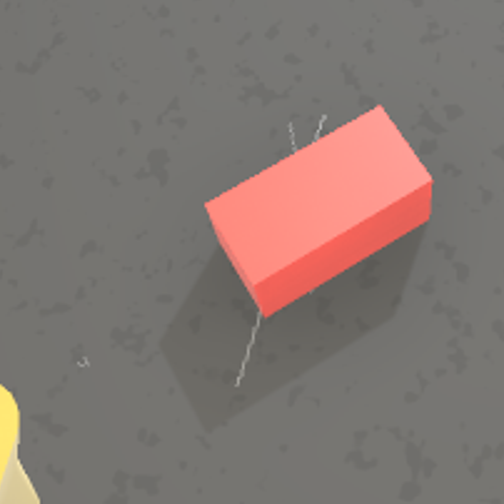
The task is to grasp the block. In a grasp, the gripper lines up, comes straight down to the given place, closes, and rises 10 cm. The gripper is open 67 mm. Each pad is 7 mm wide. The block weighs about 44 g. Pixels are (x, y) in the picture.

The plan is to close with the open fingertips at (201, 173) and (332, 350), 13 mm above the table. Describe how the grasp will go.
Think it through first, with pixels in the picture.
Way in: clear.
The fingers overlap it by 18 mm from their tips.
Width at the pads: 27 mm
Once gripped, the pads press on it head-on.
Weight: about 44 g
Center of mass: (322, 212), 21 mm horizontally from the middle of where it's gripped
The pads can hold that.
Answer: It's held firmly, and lifts cleanly.
